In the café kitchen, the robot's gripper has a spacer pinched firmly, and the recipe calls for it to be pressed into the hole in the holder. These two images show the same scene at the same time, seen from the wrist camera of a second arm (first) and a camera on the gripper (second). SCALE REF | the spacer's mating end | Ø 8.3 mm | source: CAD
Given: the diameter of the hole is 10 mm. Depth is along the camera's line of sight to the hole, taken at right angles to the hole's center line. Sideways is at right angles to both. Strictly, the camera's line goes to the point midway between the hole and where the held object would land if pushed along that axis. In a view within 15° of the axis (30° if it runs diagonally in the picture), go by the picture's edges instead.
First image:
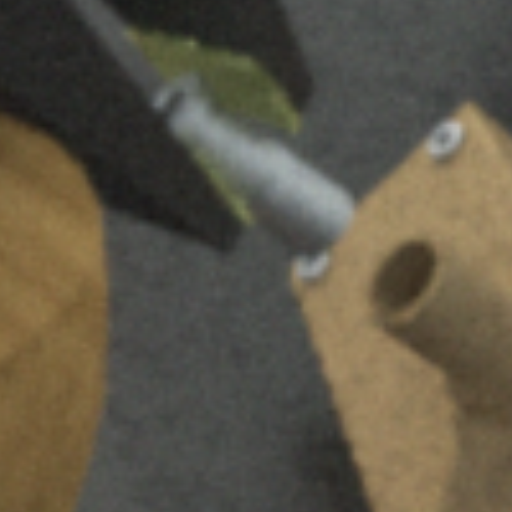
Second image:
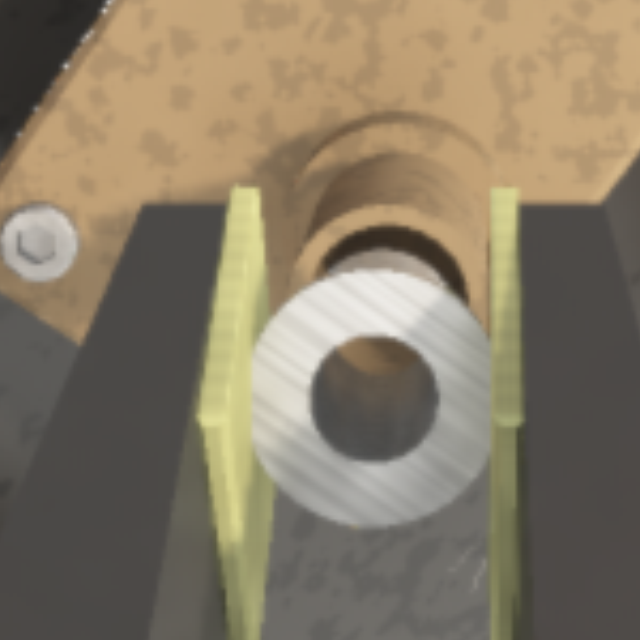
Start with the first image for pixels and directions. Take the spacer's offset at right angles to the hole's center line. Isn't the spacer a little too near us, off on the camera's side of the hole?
No
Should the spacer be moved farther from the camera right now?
No
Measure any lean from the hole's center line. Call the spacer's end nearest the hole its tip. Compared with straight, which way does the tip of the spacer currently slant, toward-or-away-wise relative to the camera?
Toward the camera
